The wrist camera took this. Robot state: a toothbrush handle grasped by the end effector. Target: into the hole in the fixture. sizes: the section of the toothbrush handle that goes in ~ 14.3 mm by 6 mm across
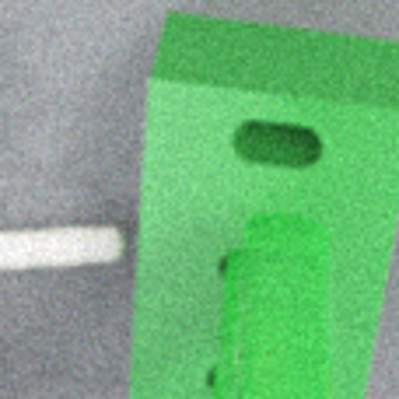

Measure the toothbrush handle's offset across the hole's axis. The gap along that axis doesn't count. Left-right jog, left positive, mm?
2.0 mm

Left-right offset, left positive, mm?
-2.0 mm

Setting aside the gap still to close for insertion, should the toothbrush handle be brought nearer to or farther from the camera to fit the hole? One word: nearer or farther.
nearer

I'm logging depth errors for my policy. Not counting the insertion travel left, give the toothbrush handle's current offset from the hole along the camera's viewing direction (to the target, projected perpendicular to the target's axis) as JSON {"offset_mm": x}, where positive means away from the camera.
{"offset_mm": 3.5}
